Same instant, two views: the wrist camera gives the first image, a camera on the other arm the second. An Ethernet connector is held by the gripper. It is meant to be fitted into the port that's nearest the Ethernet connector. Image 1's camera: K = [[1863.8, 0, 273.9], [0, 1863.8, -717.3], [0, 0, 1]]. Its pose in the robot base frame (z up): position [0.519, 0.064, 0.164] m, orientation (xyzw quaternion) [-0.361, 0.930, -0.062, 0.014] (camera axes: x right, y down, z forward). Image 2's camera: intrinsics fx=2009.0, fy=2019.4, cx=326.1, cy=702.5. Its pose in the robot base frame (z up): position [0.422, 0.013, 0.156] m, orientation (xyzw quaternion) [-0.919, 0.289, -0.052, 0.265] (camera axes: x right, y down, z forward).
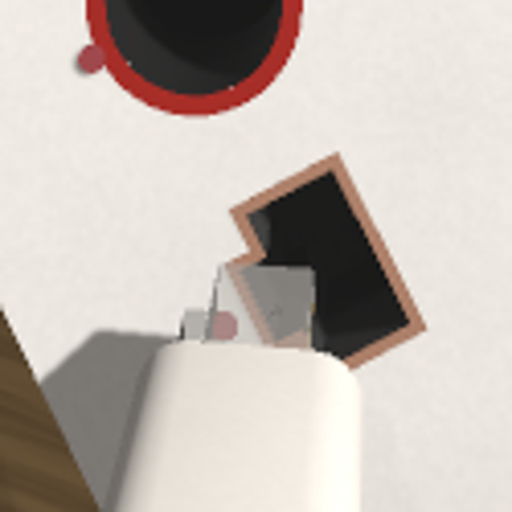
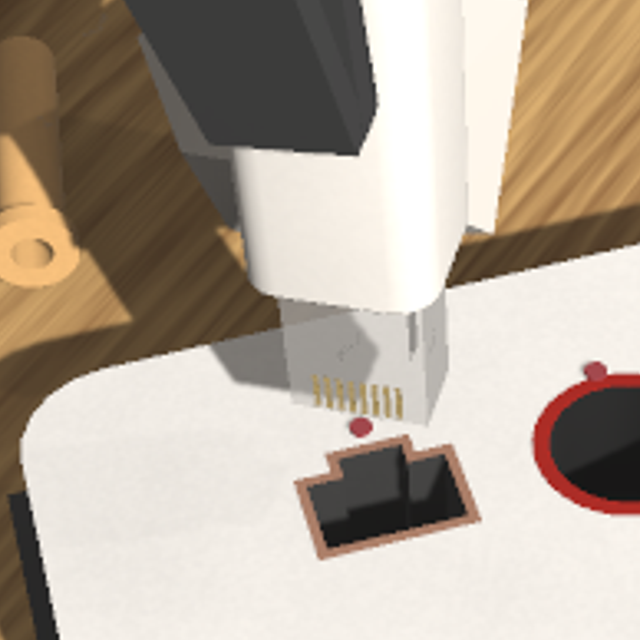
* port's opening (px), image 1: (327, 269)
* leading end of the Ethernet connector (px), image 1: (262, 350)
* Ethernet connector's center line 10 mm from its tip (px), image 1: (252, 427)
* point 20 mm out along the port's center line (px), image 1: (322, 406)
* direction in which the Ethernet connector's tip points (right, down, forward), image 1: [0.06, 0.08, 0.99]
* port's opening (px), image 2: (386, 501)
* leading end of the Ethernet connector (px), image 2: (370, 388)
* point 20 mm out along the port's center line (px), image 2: (373, 329)
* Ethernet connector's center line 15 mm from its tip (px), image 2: (358, 248)
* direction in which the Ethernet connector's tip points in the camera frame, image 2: [0.08, 0.59, 0.80]
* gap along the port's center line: 0.87 cm
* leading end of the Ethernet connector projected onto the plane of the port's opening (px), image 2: (376, 459)
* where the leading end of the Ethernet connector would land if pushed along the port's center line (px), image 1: (268, 294)

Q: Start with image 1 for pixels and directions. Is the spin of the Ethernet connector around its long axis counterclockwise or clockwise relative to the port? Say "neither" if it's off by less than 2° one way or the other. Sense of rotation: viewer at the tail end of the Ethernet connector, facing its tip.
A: clockwise

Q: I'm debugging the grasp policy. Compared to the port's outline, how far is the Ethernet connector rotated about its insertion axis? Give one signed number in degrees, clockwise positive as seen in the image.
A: 31°

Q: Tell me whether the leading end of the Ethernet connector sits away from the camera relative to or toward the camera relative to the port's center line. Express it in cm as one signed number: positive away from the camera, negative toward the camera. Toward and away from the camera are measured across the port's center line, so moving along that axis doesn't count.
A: 0.22

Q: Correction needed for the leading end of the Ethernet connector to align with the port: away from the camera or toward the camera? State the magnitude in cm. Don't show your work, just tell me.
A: 0.22 cm toward

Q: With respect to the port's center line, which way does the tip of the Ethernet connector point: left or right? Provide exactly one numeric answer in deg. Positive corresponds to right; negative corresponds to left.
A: 1
